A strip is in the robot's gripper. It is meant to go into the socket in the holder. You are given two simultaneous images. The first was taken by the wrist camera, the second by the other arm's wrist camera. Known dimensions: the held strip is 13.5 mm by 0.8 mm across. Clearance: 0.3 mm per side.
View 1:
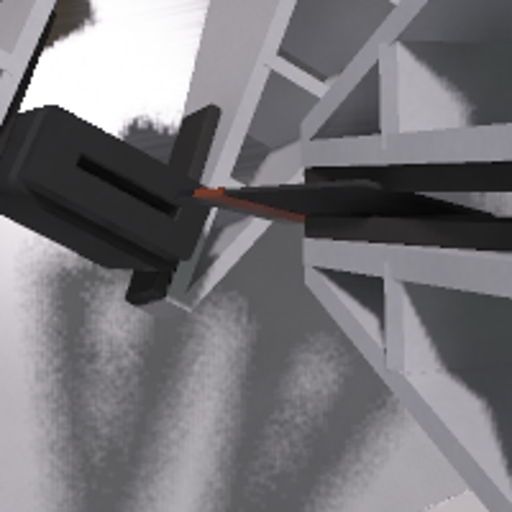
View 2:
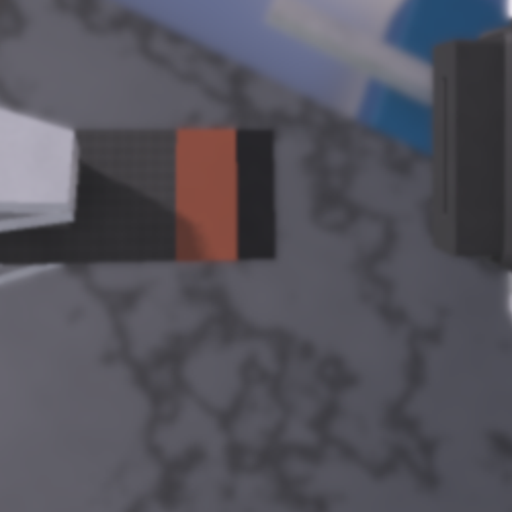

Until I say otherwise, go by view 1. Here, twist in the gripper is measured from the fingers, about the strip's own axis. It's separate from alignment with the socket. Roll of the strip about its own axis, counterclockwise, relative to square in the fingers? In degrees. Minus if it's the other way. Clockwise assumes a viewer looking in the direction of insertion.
-14
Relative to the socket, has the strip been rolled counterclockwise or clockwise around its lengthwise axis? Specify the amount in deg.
counterclockwise, 14°
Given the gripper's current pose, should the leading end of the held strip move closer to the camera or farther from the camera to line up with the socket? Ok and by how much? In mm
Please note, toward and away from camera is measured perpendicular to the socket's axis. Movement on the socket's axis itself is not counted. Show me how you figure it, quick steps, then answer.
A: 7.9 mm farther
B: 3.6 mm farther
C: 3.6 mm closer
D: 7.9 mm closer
View 1: leading end at [231, 207], socket at [129, 187]
View 2: leading end at [275, 193], socket at [443, 147]
Let g be the gap along the axis, d the offset away from view 1's camera, and s the offset downward in view 1
s ≈ 3.0 mm
In view 1 it looks 10.7 mm out along the axis: 0.42 g + 0.91 d - 0.02 s = 10.7
In view 2 it looks 17.3 mm out along the axis: 0.96 g - 0.12 d + 0.23 s = 17.3
Solving: g = 17.8 mm, d = 3.6 mm
Answer: C
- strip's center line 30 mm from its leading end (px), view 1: [405, 200]
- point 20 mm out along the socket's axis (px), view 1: [209, 180]
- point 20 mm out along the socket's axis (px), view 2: [252, 148]
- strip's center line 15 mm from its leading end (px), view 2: [125, 195]
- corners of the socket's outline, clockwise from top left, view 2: [441, 80], [445, 79], [445, 215], [441, 214]
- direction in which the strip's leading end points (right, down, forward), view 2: [0.98, 0.00, 0.17]
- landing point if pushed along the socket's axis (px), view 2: [441, 191]
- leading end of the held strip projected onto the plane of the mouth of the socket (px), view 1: [159, 210]
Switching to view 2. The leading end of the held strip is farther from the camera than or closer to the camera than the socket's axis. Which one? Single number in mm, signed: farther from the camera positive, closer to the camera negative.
1.0
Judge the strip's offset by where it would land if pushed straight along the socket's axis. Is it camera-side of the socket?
No.
